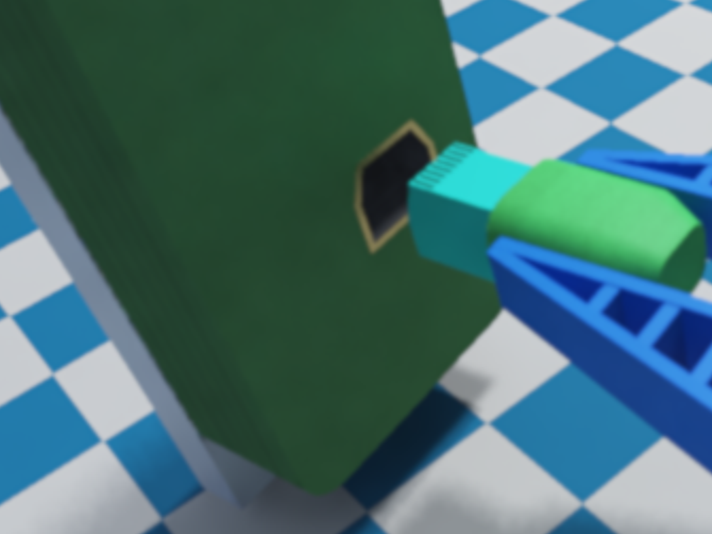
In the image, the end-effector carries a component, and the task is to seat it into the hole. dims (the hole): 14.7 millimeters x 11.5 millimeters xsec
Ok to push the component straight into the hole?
Yes. It's lined up and straight, so slide it straight in.
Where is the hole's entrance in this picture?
[397, 181]
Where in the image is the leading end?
[440, 194]
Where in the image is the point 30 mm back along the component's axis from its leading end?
[623, 253]
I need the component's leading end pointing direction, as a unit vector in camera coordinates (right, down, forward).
[-0.83, -0.30, 0.47]
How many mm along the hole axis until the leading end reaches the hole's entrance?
8 mm
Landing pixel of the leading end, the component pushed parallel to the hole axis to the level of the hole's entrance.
[398, 180]
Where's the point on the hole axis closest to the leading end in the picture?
[439, 195]
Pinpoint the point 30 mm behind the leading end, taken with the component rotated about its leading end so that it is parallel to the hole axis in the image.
[623, 253]
